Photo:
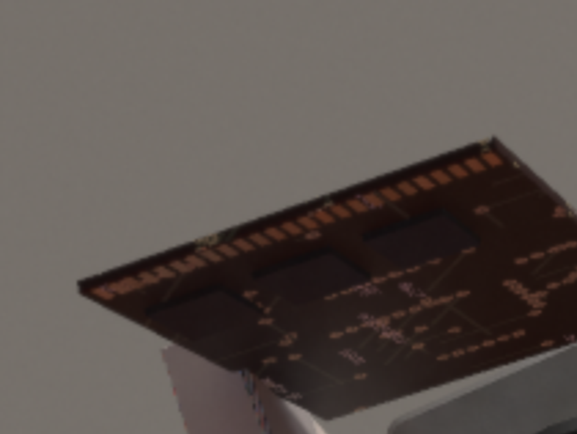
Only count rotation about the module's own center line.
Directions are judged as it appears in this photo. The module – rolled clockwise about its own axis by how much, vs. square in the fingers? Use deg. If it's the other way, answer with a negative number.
10.4
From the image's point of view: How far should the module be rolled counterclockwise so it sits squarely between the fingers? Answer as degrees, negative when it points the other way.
10.4
